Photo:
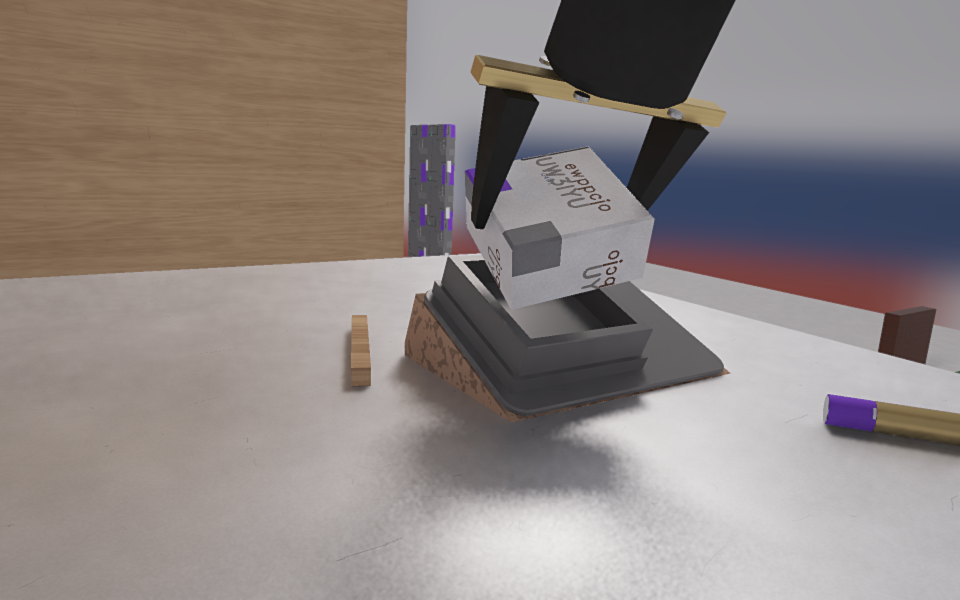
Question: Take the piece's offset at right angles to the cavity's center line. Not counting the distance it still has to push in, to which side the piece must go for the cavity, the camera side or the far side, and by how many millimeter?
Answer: To the far side, 4 mm.

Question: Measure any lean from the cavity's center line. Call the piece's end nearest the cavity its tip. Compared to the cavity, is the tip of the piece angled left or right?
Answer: Right.

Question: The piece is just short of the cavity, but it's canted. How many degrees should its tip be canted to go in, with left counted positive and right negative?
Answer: +12°

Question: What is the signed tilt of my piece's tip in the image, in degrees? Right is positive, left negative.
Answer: 12°

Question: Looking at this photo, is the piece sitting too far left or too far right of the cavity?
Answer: It's sitting too far left.

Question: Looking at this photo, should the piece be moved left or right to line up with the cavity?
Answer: It should be moved right.

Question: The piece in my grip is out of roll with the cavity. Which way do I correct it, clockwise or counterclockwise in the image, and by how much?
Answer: Counterclockwise, by 10°.

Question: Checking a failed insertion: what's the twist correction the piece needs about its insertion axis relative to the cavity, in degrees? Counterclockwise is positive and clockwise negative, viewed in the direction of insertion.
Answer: 10°

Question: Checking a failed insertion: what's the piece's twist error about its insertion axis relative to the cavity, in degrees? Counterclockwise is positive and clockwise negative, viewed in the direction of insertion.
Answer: -10°

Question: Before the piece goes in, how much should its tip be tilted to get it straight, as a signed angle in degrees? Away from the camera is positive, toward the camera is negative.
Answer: -14°

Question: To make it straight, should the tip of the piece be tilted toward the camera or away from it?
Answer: The tip should be tilted 14° toward the camera.

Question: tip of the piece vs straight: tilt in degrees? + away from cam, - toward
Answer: +14°
